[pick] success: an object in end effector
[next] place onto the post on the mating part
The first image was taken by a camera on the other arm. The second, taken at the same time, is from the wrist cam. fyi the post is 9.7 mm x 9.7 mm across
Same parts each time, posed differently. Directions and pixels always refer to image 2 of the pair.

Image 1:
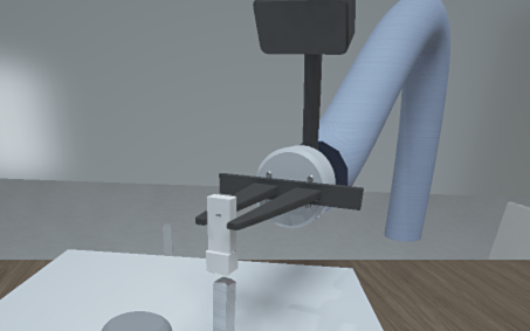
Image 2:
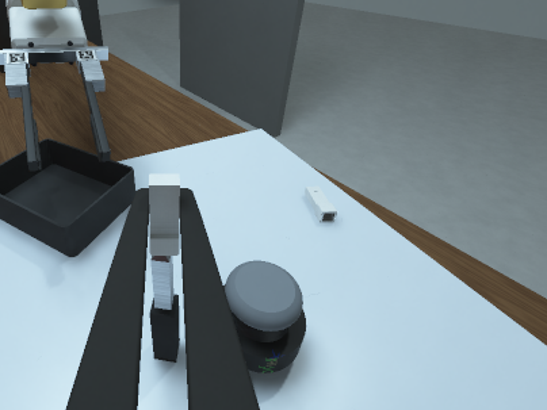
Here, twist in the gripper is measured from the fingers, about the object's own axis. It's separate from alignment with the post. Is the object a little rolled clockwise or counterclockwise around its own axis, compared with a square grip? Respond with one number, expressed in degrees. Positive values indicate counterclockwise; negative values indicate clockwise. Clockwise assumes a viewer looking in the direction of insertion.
0.0
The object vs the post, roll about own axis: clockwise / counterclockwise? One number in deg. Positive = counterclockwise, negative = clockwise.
10.4
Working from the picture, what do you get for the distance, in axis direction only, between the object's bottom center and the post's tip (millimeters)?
5.2

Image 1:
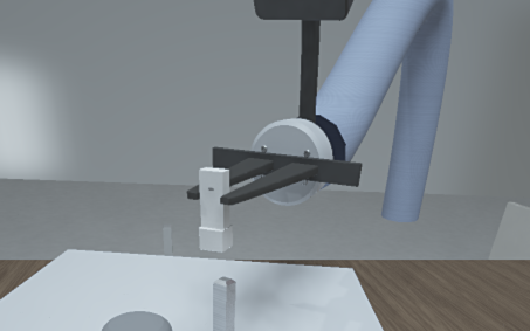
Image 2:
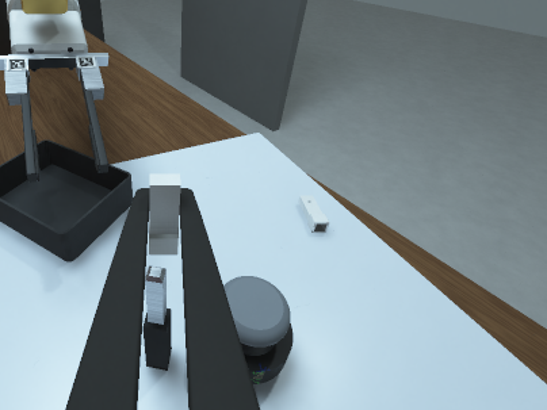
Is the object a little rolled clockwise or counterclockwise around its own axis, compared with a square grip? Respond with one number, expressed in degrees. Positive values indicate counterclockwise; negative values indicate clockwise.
1.0
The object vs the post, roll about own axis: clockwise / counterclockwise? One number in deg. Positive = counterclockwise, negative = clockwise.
11.9
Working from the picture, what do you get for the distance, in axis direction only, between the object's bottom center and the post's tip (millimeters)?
19.3

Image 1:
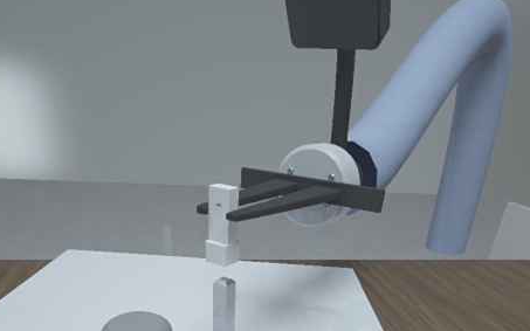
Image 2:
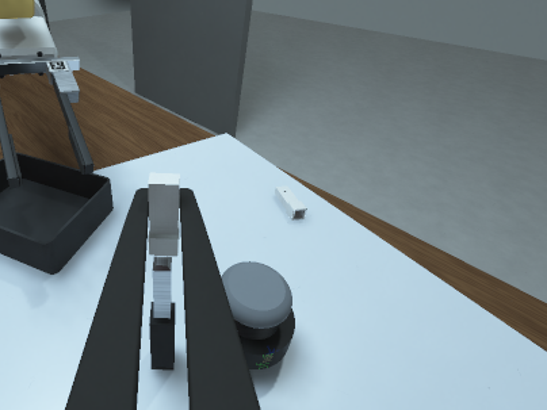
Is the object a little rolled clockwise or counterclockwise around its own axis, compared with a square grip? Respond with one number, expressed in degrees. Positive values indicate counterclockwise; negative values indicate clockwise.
-3.9
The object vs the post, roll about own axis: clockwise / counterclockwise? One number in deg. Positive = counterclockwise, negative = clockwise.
-1.3
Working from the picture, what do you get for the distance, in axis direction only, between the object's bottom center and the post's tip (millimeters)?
11.0
